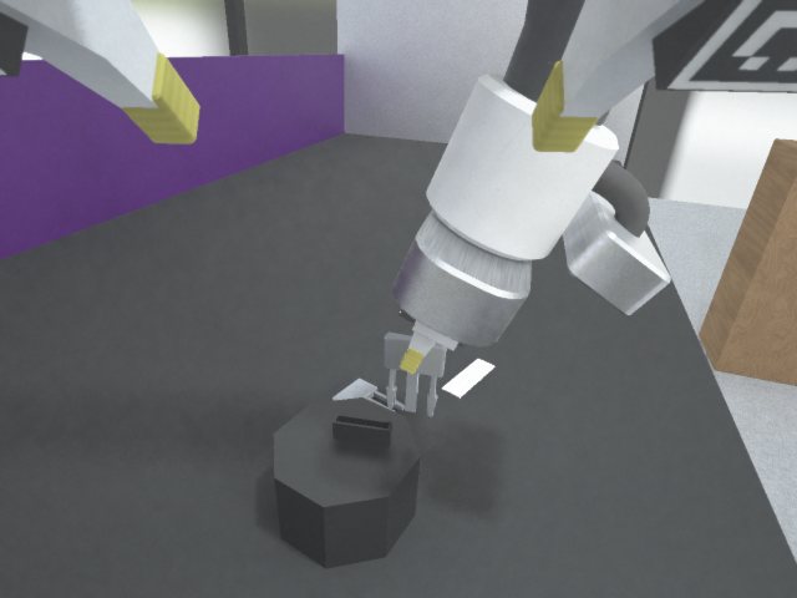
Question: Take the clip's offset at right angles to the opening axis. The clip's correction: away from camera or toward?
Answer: Toward the camera.
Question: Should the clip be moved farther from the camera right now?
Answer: No
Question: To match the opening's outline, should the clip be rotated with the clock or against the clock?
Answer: against
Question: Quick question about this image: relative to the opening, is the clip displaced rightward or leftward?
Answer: It's displaced rightward.
